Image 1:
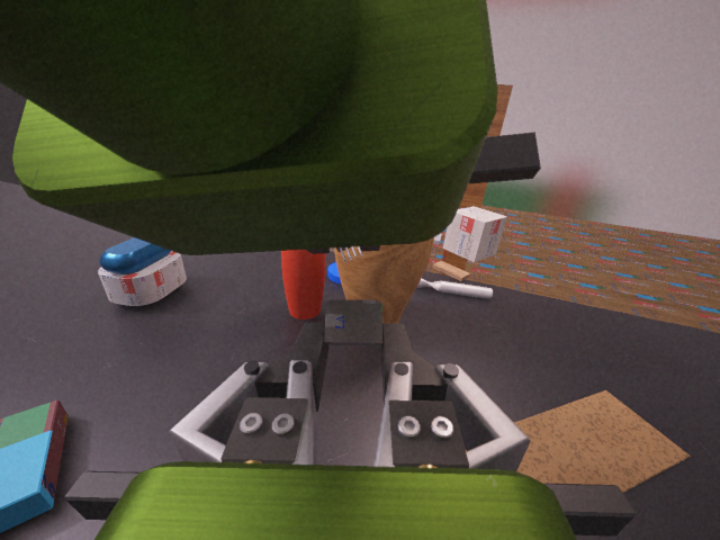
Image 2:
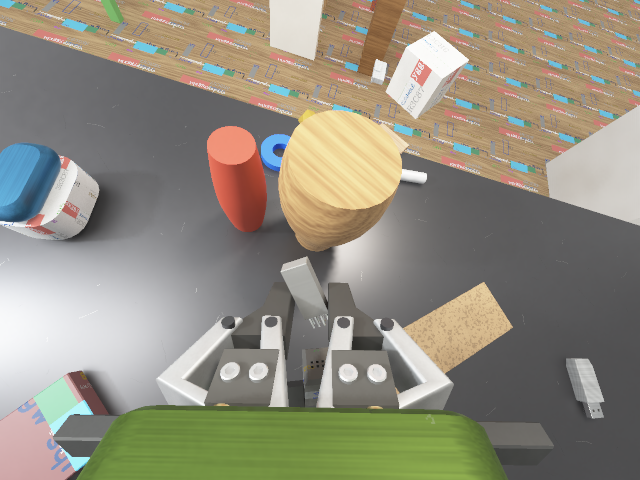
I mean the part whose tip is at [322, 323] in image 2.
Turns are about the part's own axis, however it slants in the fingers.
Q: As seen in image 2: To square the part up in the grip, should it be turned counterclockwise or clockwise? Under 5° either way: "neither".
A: neither
